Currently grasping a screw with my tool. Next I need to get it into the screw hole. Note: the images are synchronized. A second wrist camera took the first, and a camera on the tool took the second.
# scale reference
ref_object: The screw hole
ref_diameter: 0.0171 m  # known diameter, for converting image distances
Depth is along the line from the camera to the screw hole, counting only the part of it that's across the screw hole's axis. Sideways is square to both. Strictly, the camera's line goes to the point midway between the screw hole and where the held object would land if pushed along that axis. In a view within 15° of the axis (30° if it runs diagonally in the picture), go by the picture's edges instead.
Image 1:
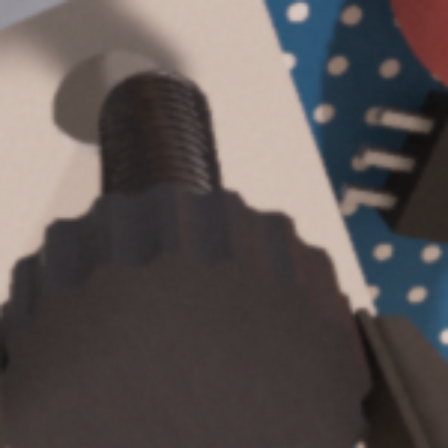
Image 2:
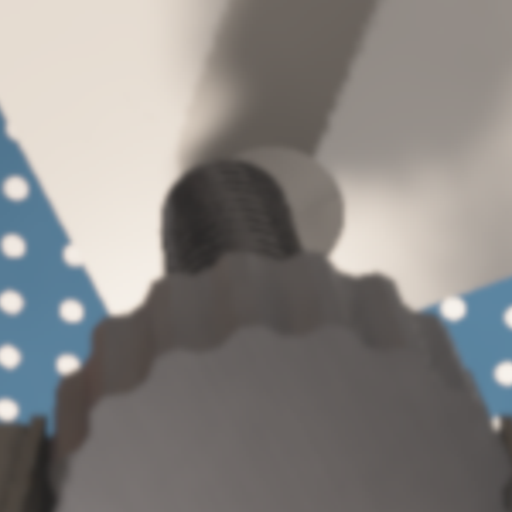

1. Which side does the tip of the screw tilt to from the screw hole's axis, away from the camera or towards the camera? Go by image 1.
Away

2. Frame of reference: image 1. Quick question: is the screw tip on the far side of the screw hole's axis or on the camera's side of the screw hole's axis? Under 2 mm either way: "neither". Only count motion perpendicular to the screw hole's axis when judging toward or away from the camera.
Far side

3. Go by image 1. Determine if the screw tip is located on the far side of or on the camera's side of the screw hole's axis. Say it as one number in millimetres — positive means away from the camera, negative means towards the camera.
3

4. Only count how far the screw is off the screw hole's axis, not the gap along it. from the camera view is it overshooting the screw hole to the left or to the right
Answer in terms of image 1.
to the right

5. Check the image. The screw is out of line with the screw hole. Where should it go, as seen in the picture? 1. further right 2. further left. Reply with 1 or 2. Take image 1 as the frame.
2

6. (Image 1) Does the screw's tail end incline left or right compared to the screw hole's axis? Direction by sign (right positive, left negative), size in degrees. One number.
-10.5
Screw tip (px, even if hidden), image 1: (155, 117)
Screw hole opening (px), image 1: (111, 104)
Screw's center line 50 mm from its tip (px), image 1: (172, 335)
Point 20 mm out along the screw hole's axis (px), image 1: (145, 179)
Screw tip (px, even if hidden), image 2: (224, 216)
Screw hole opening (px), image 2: (274, 213)
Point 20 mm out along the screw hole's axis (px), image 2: (254, 286)
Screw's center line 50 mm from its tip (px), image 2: (266, 450)
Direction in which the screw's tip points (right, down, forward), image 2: [-0.10, -0.36, 0.93]
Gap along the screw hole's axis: 3 mm
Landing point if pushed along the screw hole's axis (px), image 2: (228, 206)
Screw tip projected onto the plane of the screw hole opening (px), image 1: (149, 106)

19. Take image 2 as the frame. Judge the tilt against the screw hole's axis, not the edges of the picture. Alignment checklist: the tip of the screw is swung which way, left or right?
left
